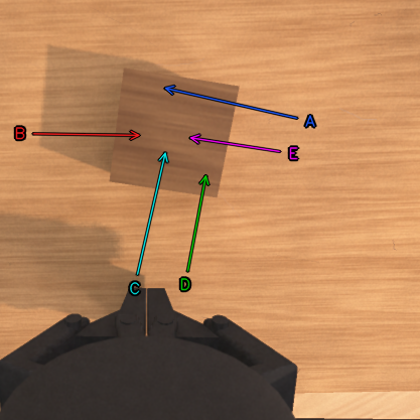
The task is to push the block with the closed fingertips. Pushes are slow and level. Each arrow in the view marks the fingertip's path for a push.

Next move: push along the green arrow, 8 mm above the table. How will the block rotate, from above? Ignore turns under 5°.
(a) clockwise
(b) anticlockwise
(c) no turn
b
